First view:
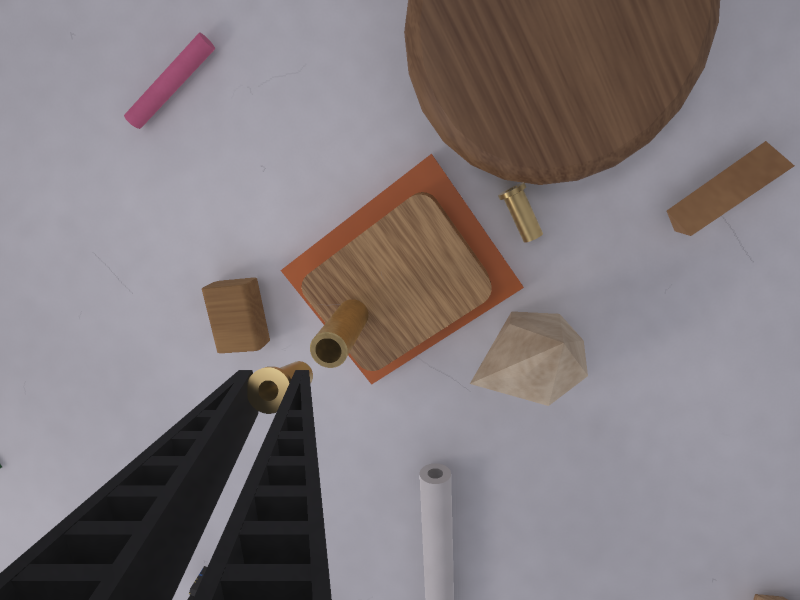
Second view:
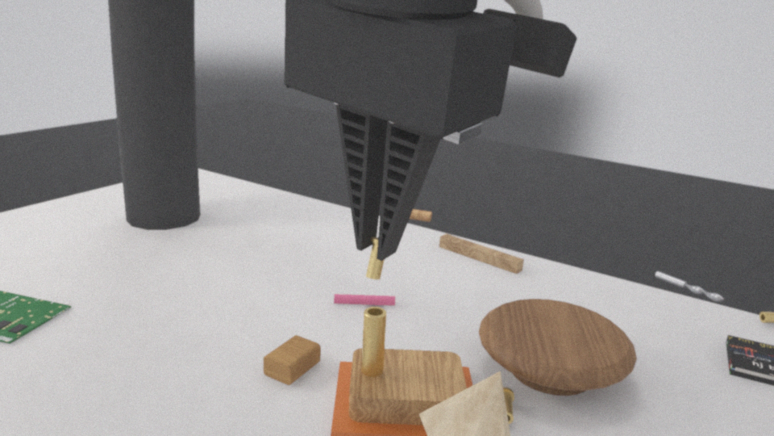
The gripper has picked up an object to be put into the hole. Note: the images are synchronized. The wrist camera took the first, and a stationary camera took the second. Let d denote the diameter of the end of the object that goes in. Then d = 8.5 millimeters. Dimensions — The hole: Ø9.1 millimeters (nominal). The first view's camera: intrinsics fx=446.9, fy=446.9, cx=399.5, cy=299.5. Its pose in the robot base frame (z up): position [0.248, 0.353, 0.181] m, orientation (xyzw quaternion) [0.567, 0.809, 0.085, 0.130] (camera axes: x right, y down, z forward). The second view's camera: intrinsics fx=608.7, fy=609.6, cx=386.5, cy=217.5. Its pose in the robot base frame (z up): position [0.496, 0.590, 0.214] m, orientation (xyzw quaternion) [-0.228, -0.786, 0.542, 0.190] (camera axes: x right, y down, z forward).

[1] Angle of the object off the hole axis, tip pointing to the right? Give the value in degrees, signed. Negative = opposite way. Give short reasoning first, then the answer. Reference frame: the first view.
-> Tip at (299, 375)
20 mm back along its center line: (272, 388)
If it were straight, that would be at (273, 410)
The difference has a component of 0.5 px to the left
At about 3.79 px/mm, that's 0.5 / 3.79 = 0.1 mm
Its back end leans asin(0.1 / 20) = 0° that way
=> 0
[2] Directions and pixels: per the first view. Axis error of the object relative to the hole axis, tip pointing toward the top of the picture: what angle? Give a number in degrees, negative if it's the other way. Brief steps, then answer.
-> Tip at (299, 375)
20 mm back along its center line: (272, 388)
If it were straight, that would be at (273, 410)
The difference has a component of 20.1 px toward the top of the picture
At about 3.53 px/mm, that's 20.1 / 3.53 = 5.7 mm
Its back end leans asin(5.7 / 20) = 17° that way, so its tip points toward the bottom of the picture
=> -17
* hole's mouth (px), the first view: (328, 350)
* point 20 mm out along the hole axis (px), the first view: (310, 377)
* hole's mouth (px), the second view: (375, 311)
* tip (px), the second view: (372, 277)
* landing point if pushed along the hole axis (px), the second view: (371, 309)
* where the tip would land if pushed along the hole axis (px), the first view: (318, 348)
